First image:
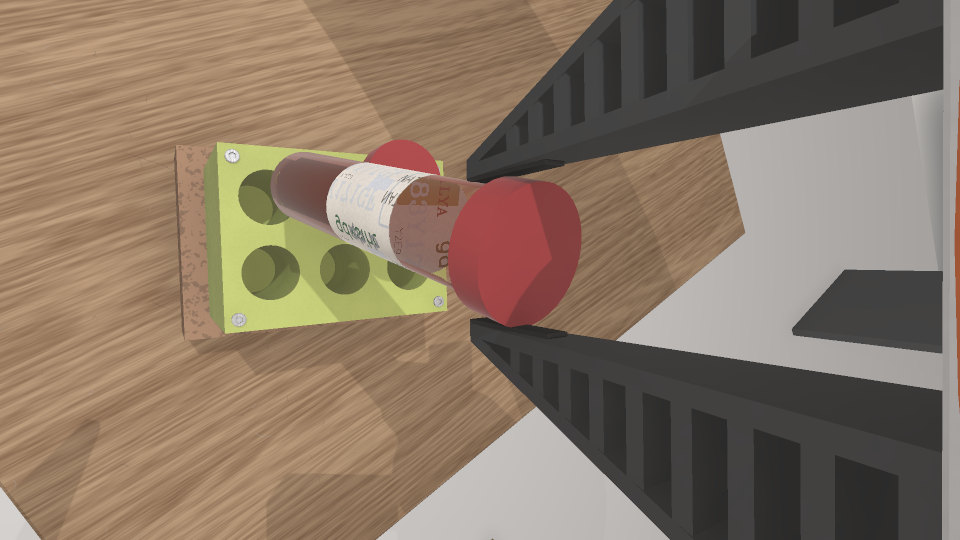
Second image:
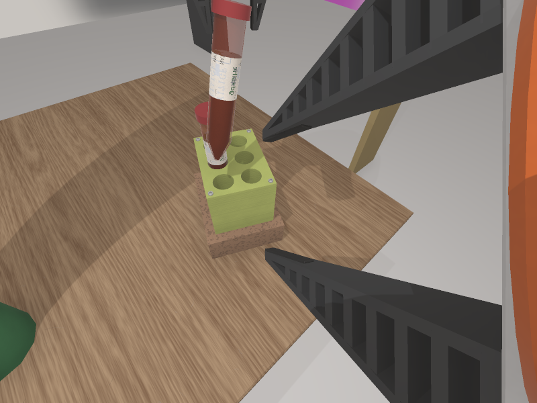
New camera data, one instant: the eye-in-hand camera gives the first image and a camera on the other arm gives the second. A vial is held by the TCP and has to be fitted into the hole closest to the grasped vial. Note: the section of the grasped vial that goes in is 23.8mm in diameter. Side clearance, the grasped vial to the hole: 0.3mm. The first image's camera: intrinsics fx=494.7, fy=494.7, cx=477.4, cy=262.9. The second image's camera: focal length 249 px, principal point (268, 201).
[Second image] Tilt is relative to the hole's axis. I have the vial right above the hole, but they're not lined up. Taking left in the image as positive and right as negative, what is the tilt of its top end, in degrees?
-12.6°
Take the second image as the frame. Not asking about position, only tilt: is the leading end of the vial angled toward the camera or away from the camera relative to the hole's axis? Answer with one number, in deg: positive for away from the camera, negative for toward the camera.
-10.0
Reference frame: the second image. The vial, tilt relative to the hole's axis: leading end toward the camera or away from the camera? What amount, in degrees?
toward, 10.0°
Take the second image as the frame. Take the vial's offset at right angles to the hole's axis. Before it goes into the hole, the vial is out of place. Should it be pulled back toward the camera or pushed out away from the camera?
Pushed out
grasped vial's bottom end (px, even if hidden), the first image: (282, 179)
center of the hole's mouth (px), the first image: (268, 197)
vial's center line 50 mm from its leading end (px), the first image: (342, 198)
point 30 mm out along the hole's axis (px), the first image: (282, 189)
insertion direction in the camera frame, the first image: [-0.54, -0.01, 0.84]
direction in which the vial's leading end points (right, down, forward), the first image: [-0.65, -0.23, 0.72]
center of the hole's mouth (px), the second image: (223, 181)
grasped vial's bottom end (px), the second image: (217, 159)
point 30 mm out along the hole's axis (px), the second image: (220, 162)
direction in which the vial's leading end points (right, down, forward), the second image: [-0.21, 0.76, 0.62]
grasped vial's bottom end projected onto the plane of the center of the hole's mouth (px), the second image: (221, 182)
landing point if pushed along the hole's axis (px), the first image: (265, 190)
